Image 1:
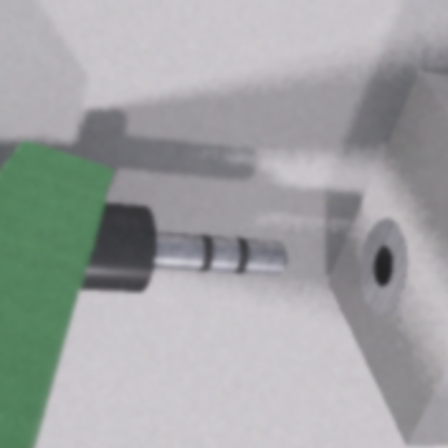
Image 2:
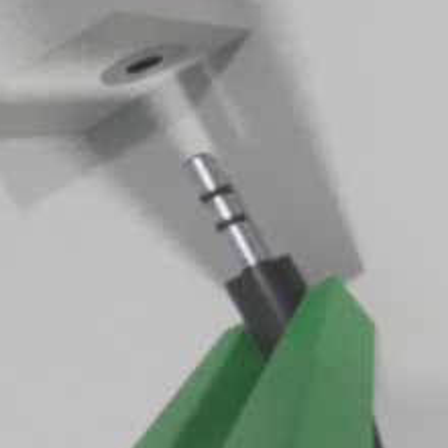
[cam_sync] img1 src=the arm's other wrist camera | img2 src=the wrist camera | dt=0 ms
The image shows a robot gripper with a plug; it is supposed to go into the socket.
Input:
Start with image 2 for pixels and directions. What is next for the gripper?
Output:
It's lined up and straight, so guide it straight in.
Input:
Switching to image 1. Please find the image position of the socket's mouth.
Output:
(383, 266)
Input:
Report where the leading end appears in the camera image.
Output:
(282, 258)
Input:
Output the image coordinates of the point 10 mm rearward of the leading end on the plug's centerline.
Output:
(183, 251)
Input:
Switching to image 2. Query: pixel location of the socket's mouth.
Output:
(144, 64)
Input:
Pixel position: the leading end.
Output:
(195, 157)
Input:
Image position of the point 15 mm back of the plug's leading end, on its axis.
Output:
(261, 277)
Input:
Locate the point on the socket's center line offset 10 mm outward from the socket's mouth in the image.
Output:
(189, 147)
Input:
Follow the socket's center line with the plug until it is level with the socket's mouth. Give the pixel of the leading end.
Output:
(145, 64)
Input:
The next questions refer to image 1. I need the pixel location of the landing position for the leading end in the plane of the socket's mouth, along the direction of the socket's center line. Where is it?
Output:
(383, 264)
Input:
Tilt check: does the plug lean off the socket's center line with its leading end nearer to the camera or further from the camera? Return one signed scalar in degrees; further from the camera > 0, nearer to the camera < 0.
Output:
0
